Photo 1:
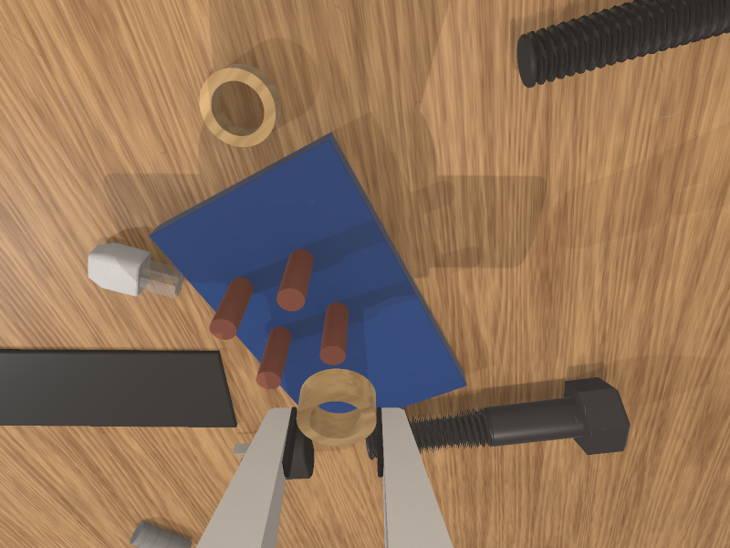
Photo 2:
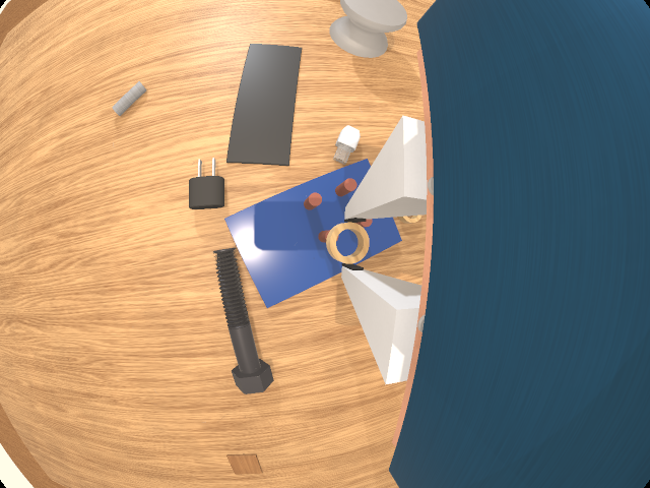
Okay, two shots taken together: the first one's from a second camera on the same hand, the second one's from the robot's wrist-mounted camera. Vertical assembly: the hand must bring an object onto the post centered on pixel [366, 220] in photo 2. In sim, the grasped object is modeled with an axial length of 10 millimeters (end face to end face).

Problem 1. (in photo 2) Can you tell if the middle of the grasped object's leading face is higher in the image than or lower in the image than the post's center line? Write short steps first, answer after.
Leading end at (345, 242), post at (366, 220)
Gap along the axis ≈ 22.9 mm
Pushed straight on, it lands at (336, 241)
Its miss has a component of 19.3 px toward the bottom of the picture
Scale that way ≈ 1.33 px/mm
Offset = 19.3 / 1.33 = 14.5 mm
Answer: lower

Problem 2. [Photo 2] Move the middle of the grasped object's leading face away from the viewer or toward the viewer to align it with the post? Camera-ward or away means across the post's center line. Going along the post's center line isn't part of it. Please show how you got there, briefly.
Photo 2: leading end at (345, 242), post at (366, 220)
Photo 1: leading end at (338, 395), post at (290, 299)
Let g be the gap along the axis, d the offset away from photo 2's camera, and s the offset downward in photo 2
s ≈ 14.5 mm
In photo 2 it looks -15.8 mm out along the axis: 0.37 g + 0.92 d - 0.09 s = -15.8
In photo 1 it looks 27.3 mm out along the axis: 0.61 g - 0.73 d - 0.32 s = 27.3
Solving: g = 22.6 mm, d = -24.9 mm
Answer: away

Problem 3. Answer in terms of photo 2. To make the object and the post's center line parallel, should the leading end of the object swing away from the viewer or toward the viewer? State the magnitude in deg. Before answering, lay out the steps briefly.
If it were straight, the object would be seen about 17° from end-on
It's seen about 17° from end-on
Its tail end leans 17 - 17 = 0°
Answer: 0°
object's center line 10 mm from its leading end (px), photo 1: (336, 419)
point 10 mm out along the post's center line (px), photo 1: (286, 317)
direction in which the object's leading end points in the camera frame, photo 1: [0.00, -0.53, 0.85]
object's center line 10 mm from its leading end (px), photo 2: (350, 243)
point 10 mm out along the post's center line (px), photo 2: (371, 219)
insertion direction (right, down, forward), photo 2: [-0.21, -0.03, 0.98]
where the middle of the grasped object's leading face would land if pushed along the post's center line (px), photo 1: (341, 349)
